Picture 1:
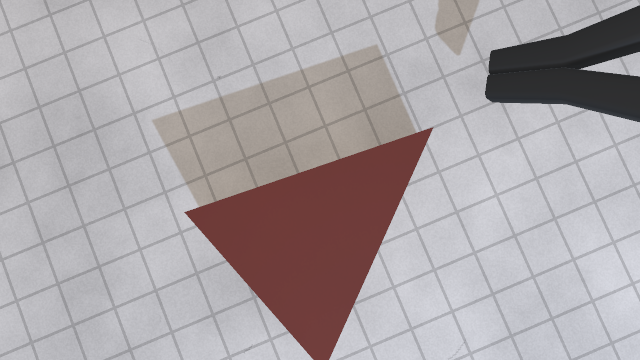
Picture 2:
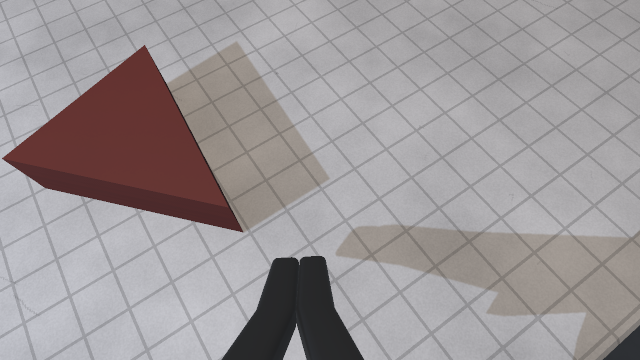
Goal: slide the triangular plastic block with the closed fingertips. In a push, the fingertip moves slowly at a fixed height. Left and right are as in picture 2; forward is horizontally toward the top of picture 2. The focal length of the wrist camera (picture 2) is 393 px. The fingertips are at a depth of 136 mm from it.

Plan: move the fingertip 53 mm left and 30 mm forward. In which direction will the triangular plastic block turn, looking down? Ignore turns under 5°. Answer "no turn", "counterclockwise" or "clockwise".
counterclockwise
